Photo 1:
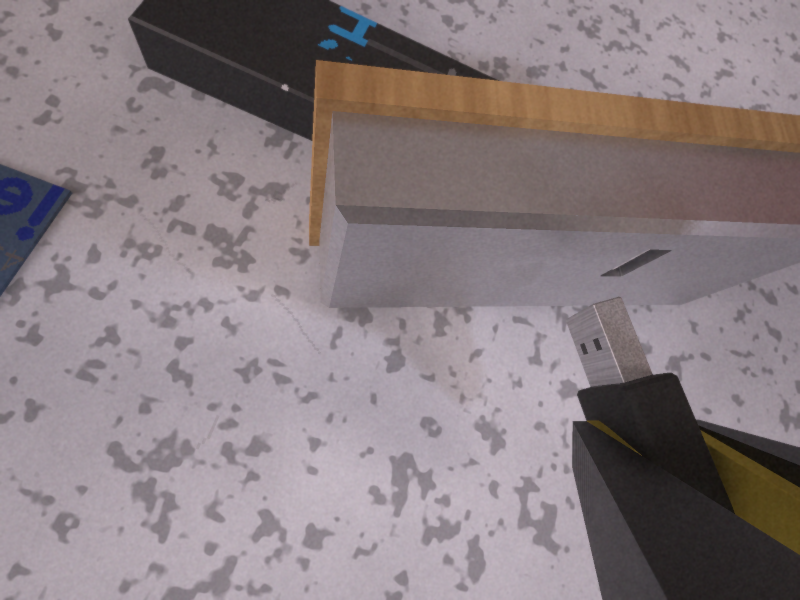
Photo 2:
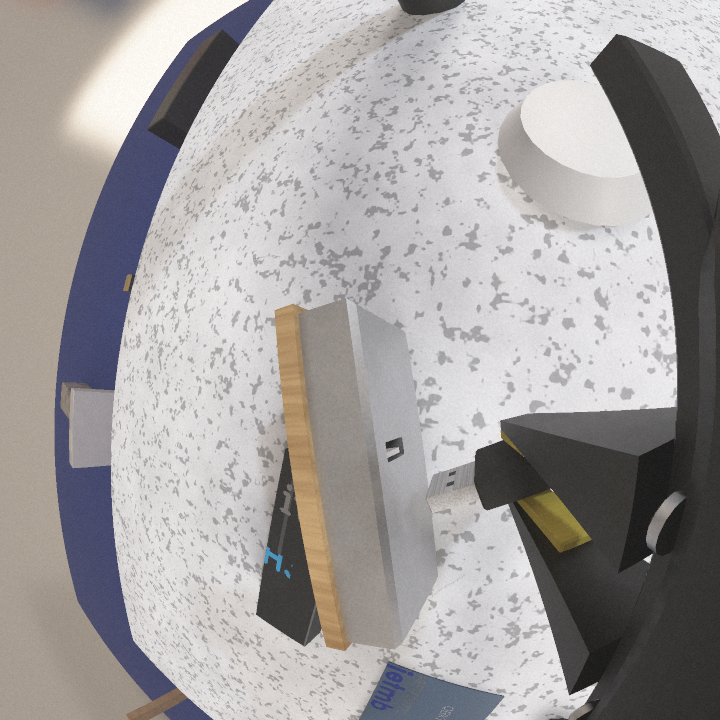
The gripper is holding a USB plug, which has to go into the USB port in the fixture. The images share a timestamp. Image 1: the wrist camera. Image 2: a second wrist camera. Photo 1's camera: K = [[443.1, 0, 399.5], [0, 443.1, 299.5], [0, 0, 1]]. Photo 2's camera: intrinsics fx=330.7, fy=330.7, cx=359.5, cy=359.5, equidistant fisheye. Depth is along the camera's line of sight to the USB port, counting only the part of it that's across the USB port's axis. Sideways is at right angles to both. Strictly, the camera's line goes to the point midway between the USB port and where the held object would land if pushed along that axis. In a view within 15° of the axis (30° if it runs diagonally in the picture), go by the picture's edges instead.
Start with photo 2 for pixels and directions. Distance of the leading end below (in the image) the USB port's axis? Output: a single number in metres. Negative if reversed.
0.012
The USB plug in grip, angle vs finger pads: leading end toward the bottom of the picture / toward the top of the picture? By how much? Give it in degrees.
15° down
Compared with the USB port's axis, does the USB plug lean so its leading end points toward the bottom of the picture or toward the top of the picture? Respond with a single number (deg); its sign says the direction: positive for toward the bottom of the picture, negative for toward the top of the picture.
11
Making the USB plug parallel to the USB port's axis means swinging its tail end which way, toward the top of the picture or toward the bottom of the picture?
down
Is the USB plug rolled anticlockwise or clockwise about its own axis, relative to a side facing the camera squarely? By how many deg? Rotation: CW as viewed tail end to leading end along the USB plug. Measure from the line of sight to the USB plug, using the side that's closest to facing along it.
26° anticlockwise
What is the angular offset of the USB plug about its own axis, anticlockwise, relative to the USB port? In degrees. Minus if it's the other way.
14
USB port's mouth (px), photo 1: [633, 264]
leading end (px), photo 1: [590, 308]
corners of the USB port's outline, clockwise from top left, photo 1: [598, 276], [647, 249], [673, 250], [621, 276]
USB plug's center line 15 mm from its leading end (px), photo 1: [627, 402]
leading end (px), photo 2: [432, 493]
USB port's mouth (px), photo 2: [395, 448]
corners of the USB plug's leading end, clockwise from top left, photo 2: [432, 474], [438, 488], [431, 513], [424, 497]
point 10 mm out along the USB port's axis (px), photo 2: [434, 444]
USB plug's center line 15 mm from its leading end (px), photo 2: [492, 474]
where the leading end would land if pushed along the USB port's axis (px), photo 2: [399, 495]
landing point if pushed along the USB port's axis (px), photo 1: [580, 258]
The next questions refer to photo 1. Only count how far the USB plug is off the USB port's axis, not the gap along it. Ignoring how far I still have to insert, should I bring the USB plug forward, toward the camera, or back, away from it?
I should bring it back.
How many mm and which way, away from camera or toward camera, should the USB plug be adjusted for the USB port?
9 mm away from the camera.
